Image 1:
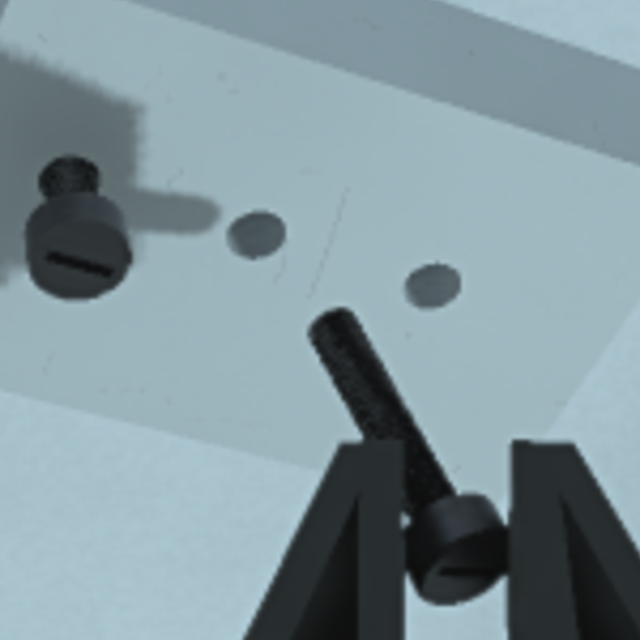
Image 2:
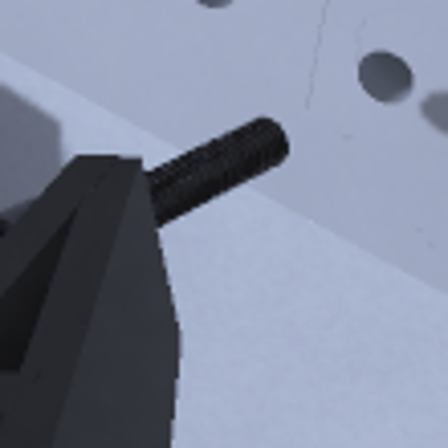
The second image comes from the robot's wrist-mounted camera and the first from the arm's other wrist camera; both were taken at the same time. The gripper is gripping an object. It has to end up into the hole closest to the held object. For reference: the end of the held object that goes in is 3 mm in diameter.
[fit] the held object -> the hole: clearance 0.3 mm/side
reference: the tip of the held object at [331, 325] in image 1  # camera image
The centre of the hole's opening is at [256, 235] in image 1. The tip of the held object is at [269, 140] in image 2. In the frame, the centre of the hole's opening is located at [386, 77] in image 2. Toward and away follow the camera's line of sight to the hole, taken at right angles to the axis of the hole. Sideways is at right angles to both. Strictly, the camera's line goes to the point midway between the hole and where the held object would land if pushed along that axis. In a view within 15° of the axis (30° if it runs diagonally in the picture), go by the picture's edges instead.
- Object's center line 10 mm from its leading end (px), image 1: [404, 456]
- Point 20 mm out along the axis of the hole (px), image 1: [309, 476]
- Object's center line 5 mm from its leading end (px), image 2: [204, 173]
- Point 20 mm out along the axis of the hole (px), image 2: [212, 264]
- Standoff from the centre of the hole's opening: 8.4 mm
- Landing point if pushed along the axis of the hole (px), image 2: [338, 71]
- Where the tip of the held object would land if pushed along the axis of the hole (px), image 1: [308, 231]
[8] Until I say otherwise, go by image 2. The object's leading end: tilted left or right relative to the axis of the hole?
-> Right
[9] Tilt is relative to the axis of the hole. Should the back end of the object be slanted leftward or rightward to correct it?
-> It should be slanted rightward.
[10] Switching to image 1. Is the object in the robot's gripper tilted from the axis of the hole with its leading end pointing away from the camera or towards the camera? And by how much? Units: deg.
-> 9.0° towards
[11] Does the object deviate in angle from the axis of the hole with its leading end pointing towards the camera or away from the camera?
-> Towards
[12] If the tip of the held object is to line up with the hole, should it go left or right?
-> Left
